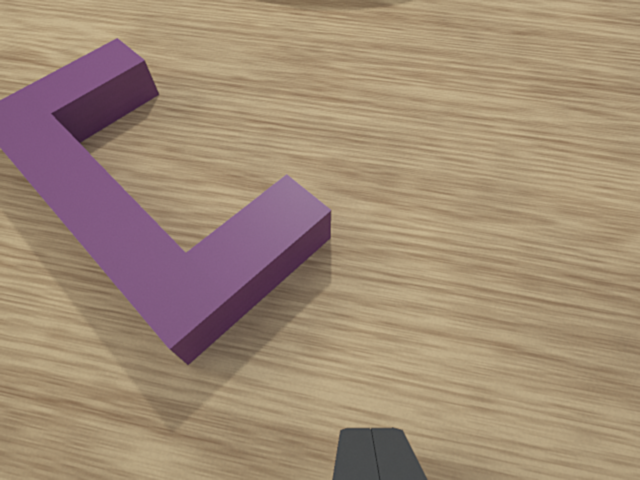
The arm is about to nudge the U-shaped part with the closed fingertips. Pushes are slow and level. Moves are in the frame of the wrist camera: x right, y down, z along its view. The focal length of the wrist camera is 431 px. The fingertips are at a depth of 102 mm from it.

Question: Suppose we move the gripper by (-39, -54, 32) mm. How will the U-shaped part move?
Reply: It slides, and turns counterclockwise by about 5° (seen from above).

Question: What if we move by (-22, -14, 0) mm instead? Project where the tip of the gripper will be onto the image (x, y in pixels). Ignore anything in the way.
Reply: (277, 376)
